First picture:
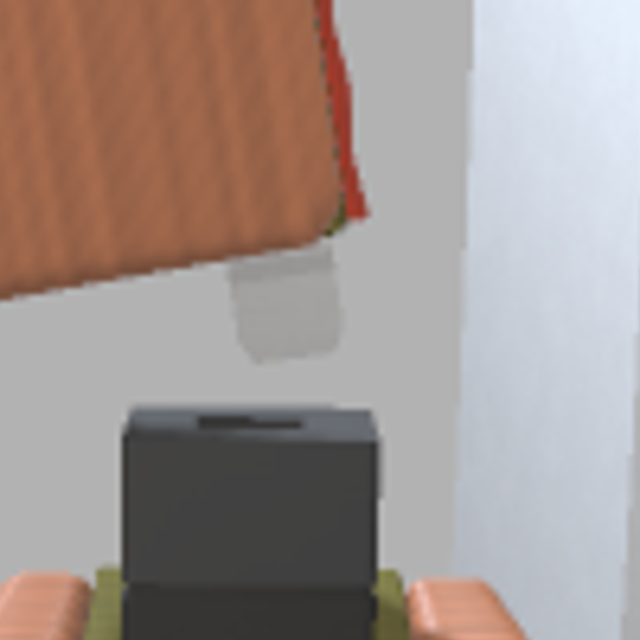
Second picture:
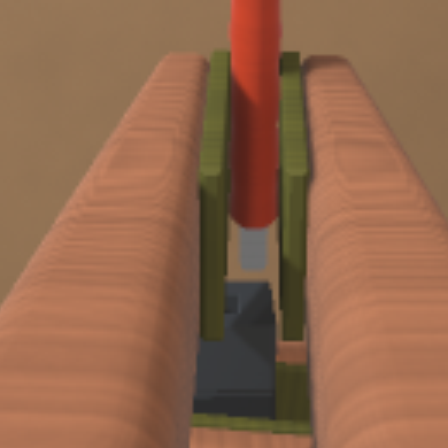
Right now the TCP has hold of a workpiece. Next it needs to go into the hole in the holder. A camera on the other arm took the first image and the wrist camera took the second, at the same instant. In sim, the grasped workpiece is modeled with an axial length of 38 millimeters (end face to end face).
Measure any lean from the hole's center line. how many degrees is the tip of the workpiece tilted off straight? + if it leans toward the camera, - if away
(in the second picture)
-9°
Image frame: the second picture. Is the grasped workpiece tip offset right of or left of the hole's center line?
right
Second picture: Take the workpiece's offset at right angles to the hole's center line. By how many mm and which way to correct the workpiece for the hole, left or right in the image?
3 mm left
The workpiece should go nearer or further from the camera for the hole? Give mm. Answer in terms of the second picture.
Nearer, 2 mm.
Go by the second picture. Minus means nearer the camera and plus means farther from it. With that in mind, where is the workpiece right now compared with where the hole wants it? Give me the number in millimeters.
+2 mm
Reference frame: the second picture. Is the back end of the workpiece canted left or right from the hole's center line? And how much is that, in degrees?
1° right
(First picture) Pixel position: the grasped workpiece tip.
[294, 355]
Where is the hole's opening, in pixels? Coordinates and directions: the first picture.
[251, 422]
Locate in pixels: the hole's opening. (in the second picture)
[224, 302]
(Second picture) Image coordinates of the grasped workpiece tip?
[252, 261]
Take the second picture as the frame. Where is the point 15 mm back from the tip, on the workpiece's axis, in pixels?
[254, 139]
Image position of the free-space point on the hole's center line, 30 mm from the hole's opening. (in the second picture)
[222, 37]
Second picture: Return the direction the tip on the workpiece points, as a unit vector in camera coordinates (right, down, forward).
[-0.02, 0.91, 0.41]
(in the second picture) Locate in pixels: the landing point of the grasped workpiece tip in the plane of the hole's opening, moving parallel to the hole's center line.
[252, 295]
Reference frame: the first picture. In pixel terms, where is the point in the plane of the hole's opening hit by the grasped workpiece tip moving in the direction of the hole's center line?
[293, 433]
